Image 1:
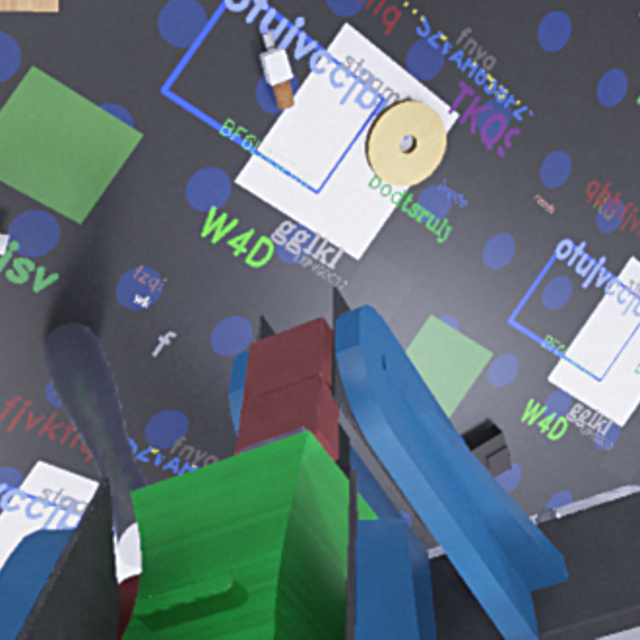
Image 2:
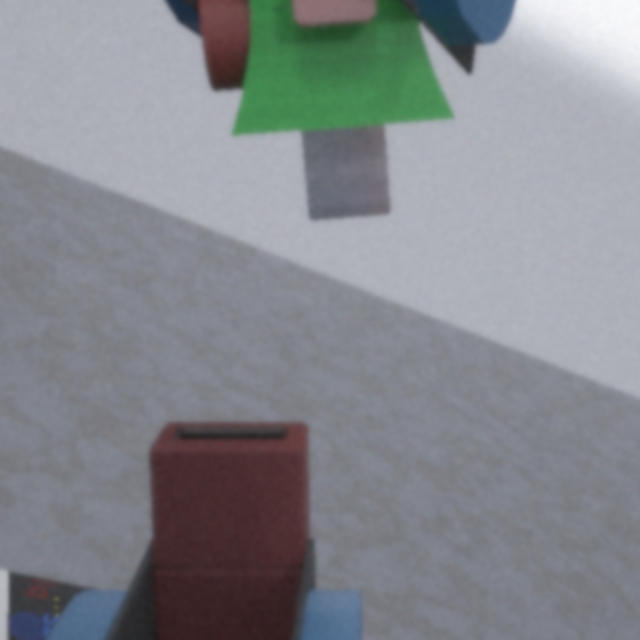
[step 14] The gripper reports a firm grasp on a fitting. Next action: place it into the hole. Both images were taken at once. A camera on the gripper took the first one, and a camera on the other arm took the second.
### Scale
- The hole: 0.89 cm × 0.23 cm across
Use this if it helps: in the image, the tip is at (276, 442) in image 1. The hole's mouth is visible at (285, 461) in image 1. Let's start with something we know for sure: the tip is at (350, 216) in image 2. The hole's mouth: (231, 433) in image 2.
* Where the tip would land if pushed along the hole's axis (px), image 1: (285, 343)

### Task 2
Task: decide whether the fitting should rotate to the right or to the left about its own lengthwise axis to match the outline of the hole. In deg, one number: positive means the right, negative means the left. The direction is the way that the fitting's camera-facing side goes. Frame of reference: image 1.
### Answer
3

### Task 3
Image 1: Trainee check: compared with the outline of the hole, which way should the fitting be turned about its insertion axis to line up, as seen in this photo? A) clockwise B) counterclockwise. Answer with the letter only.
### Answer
A
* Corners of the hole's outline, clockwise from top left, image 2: (181, 428), (284, 428), (282, 438), (176, 438)
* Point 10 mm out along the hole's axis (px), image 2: (228, 318)
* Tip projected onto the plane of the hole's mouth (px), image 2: (351, 369)
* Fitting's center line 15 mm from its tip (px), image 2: (338, 65)
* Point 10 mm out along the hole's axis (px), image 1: (281, 524)
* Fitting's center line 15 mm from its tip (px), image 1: (254, 566)

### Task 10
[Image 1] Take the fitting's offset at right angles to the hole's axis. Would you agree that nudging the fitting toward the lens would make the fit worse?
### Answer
Yes

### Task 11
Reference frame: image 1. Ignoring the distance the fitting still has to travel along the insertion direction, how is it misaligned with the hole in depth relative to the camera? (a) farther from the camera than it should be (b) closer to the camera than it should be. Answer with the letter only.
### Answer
b
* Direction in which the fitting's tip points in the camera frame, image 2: [0.07, 0.98, 0.16]

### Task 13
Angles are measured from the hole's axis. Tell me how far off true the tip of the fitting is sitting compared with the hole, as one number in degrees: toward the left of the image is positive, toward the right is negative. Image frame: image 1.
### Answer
-4°

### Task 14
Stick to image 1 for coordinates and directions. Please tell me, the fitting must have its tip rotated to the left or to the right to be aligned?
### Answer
To the left.
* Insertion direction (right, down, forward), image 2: [0.00, 0.99, 0.16]
